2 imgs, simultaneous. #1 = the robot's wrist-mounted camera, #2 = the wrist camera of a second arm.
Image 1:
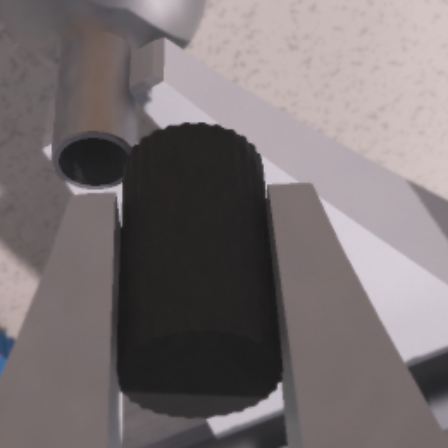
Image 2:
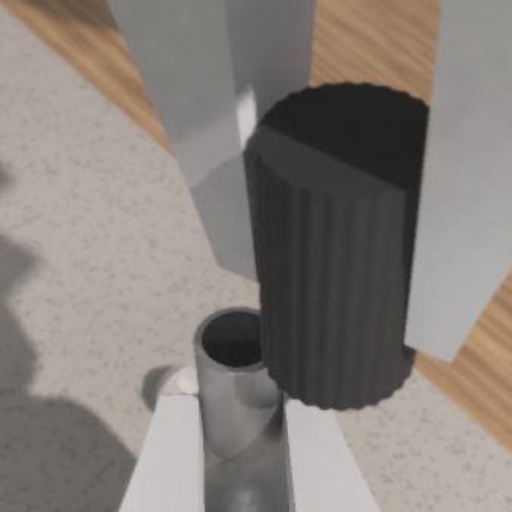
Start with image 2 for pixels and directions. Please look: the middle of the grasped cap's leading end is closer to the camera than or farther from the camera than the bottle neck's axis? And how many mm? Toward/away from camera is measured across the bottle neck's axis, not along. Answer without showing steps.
closer, 4.7 mm
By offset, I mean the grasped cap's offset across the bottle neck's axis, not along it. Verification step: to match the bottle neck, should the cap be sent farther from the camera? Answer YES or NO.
YES
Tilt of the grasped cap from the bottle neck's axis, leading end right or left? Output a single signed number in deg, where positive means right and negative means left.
1
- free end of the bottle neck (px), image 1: (94, 162)
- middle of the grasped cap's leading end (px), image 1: (193, 172)
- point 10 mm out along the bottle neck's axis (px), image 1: (91, 225)
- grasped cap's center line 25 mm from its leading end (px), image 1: (198, 349)
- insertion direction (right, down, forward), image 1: [-0.05, -0.73, 0.68]
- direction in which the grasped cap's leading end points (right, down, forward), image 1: [-0.03, -0.72, 0.69]
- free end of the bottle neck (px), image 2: (238, 338)
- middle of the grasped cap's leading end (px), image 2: (337, 350)
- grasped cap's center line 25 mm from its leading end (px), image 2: (349, 165)
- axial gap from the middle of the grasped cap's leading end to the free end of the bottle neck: 3.7 mm
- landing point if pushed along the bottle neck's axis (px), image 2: (336, 371)
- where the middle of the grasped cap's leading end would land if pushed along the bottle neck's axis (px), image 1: (192, 150)
